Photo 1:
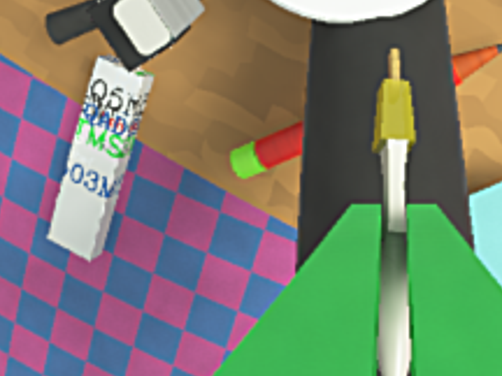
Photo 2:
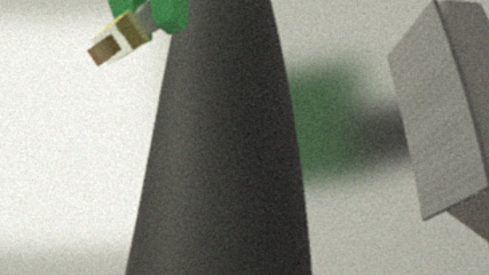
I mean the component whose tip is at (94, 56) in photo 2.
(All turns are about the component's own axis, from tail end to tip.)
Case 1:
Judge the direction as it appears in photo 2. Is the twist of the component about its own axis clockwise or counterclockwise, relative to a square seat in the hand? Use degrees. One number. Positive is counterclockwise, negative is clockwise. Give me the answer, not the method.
12
